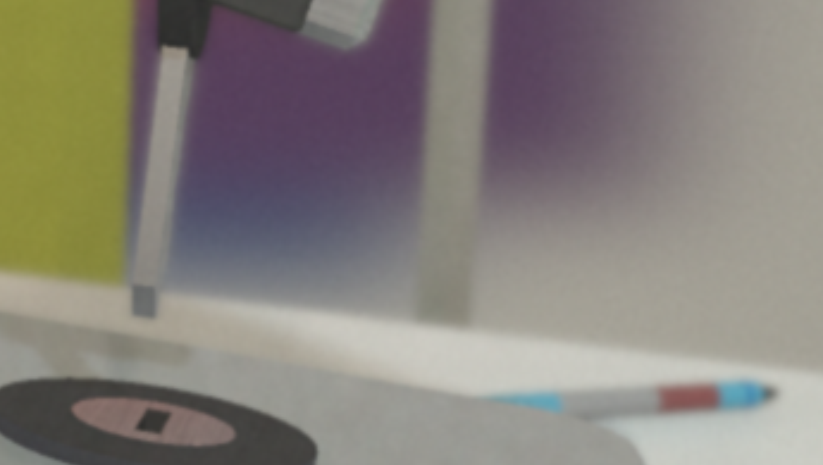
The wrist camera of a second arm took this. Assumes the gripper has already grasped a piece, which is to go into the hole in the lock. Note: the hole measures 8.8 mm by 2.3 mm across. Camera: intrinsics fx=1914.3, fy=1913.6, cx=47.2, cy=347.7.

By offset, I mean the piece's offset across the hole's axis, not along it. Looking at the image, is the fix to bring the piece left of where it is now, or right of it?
The fix is to bring it right.
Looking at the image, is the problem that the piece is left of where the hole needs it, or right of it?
It's left of it.
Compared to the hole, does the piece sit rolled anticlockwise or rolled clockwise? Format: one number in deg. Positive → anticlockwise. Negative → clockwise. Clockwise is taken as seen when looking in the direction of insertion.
0
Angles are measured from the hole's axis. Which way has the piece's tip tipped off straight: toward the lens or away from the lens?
Toward the lens, by 7°.
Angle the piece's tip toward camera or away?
away
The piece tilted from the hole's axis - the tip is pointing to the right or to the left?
right
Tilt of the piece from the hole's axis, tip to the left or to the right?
right
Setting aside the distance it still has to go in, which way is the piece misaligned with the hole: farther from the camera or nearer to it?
Farther
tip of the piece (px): (144, 317)
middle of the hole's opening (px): (153, 421)
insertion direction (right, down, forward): [-0.15, 0.97, 0.21]
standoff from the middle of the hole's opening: 0.87 cm
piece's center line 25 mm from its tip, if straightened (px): (189, 33)
